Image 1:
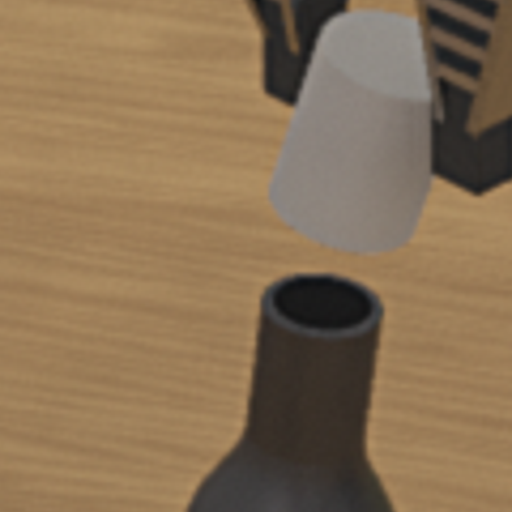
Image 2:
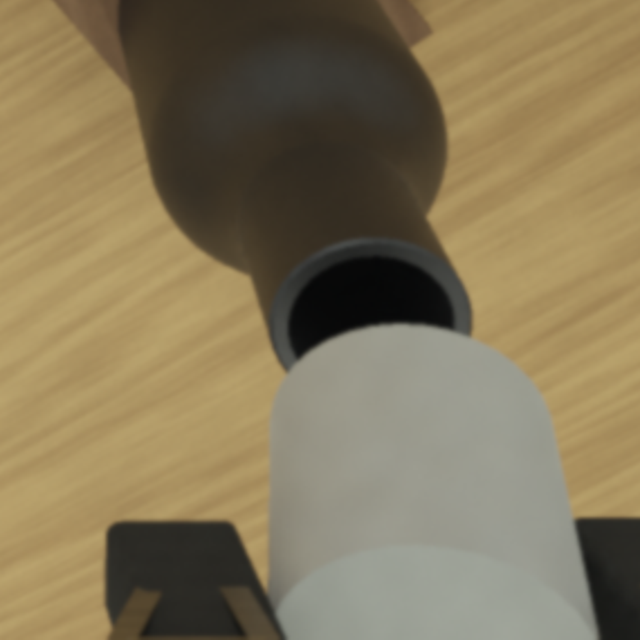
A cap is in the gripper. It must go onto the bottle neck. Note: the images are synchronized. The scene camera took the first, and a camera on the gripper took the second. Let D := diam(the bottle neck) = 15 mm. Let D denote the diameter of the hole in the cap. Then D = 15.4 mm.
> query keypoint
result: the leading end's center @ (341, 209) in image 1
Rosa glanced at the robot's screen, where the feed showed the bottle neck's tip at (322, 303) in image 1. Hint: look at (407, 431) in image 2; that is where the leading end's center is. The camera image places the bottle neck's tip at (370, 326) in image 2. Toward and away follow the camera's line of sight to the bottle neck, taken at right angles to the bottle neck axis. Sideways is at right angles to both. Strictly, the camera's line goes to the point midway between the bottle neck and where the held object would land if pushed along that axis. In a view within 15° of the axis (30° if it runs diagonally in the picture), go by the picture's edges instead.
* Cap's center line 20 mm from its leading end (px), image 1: (389, 74)
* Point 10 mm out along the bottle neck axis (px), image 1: (331, 234)
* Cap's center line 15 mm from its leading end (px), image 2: (422, 577)
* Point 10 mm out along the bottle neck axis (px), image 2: (399, 395)
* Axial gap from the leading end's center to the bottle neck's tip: 13.2 mm
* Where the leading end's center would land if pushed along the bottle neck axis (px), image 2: (368, 337)
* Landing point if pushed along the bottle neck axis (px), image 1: (329, 301)
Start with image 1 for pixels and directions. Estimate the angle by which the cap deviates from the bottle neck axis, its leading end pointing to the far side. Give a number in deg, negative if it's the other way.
+2
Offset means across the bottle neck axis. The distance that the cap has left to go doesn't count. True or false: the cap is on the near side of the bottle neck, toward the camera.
False
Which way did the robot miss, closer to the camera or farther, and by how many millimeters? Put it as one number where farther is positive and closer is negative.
+0.7 mm
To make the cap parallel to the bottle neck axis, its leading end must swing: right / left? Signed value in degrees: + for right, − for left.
+10
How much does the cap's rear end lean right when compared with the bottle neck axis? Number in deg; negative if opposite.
+10
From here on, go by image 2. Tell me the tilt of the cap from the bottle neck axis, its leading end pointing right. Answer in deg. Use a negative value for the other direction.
+10
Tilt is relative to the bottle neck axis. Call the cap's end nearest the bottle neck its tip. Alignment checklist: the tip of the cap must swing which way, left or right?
left
